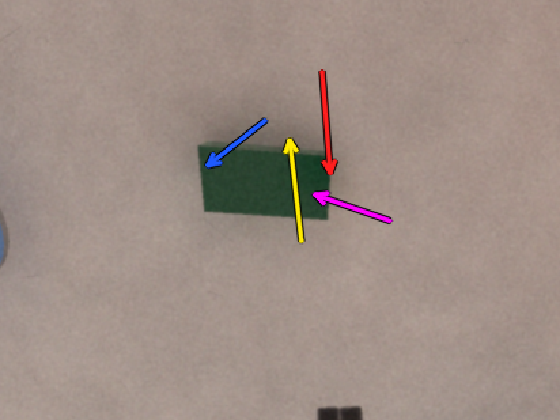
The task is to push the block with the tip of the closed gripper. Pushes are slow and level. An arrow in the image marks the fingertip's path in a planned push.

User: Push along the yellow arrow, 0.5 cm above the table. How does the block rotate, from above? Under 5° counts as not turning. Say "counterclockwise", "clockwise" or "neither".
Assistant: counterclockwise
